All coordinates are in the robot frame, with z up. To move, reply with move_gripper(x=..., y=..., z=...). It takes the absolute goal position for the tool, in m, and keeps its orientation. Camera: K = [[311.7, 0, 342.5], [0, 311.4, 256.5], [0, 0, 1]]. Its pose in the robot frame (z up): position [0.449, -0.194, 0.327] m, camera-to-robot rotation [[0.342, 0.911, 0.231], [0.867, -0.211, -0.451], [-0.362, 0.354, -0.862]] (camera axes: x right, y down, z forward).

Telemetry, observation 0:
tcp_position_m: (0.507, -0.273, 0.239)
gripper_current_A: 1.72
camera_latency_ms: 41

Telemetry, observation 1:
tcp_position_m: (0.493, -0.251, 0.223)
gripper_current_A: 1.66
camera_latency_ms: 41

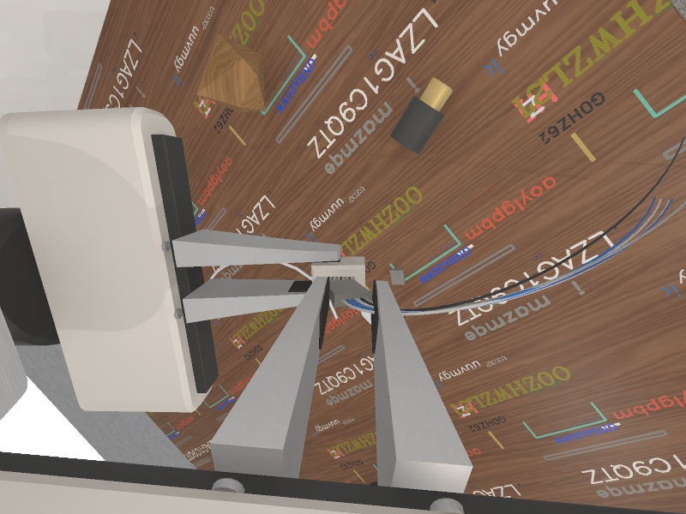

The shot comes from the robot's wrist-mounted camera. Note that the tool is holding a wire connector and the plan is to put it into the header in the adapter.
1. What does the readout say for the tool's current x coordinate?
0.493
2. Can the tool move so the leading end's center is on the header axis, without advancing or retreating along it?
move_gripper(x=0.493, y=-0.251, z=0.223)
